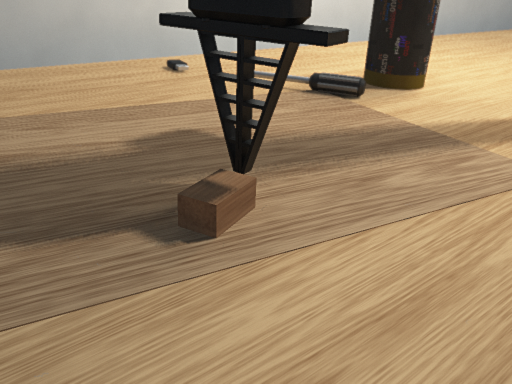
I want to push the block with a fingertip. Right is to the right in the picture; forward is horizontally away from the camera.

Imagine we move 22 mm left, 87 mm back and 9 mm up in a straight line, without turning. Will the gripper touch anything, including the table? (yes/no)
yes
